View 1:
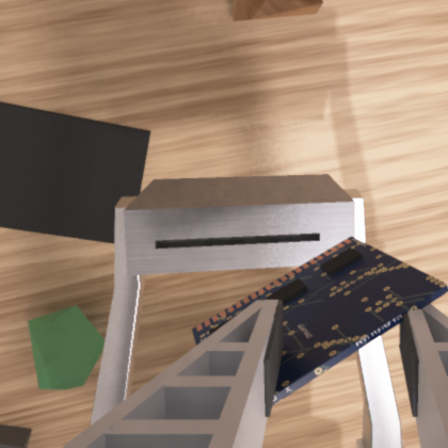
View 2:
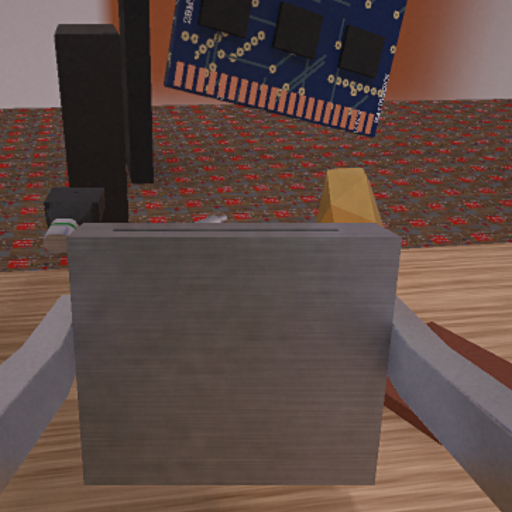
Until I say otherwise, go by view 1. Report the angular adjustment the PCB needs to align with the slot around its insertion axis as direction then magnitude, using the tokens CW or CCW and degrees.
CW 25
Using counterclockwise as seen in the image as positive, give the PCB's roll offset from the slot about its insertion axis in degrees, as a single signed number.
25
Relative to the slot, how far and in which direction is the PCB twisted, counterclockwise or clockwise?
It's twisted 25° counterclockwise.
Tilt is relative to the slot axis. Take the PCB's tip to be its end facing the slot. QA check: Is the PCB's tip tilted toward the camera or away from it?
The tip is tilted 3° away from the camera.
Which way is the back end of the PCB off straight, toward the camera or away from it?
Toward the camera, by 3°.
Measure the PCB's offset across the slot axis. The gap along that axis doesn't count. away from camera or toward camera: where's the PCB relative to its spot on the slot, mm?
away from camera, 6 mm
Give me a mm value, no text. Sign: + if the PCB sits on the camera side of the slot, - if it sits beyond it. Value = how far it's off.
-6
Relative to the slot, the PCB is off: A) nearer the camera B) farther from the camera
B
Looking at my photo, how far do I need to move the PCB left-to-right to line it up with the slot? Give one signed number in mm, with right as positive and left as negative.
-8 mm
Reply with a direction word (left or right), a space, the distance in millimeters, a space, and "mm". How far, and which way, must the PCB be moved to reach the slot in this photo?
left 8 mm
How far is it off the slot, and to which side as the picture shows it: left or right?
8 mm to the right
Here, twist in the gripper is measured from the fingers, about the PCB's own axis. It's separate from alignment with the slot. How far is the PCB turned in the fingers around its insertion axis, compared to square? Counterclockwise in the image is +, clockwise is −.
26°
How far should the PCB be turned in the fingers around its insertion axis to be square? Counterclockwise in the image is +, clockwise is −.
-26°
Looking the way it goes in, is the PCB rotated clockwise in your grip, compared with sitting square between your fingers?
No
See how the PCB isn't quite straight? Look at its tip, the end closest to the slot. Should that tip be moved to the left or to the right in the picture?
Right
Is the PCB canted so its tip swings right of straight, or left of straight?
Left
